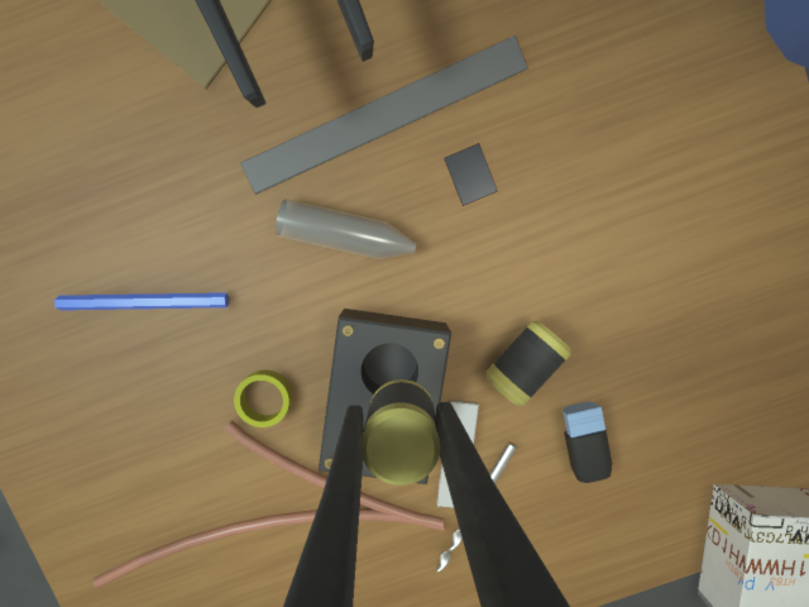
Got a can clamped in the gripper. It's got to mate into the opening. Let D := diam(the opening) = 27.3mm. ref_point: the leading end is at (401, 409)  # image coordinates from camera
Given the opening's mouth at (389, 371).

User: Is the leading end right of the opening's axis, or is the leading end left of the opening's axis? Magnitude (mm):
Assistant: Right, 5.1 mm
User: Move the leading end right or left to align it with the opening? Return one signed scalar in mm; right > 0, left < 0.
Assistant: -5.1
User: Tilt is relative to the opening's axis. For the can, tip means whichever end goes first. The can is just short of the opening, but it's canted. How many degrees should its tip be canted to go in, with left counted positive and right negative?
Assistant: +2°
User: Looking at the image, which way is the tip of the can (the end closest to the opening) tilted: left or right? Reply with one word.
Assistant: right
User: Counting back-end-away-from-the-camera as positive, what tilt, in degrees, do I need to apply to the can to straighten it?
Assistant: 2 degrees
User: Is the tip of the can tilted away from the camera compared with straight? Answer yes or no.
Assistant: yes
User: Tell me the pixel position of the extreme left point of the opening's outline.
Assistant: (360, 371)
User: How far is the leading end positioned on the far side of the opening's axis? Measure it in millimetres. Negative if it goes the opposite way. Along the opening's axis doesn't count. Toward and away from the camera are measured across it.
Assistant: 3.1
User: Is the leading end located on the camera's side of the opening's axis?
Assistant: No
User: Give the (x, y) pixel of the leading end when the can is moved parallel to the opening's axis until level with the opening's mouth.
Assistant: (400, 377)
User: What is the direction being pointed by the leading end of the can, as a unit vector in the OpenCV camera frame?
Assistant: [0.01, -0.11, 0.99]
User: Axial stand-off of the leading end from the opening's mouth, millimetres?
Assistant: 44.0 mm
